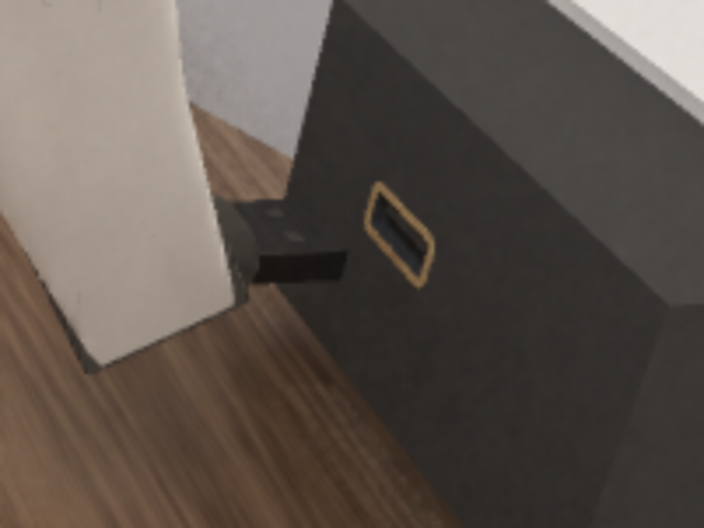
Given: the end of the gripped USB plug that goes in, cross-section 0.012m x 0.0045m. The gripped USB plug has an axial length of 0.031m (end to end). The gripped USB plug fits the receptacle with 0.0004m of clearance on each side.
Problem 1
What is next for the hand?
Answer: It's lined up and straight, so guide it straight in.
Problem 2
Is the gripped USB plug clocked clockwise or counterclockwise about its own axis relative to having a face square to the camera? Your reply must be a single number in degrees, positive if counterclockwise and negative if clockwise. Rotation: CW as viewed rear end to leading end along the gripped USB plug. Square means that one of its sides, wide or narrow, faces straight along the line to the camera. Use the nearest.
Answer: -34
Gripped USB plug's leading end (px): [323, 238]
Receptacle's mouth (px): [398, 233]
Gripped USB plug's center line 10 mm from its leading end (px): [247, 242]
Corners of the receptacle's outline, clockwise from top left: [378, 188], [430, 244], [419, 280], [369, 224]
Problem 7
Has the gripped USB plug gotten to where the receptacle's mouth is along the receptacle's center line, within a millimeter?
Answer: No
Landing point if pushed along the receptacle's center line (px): [398, 234]
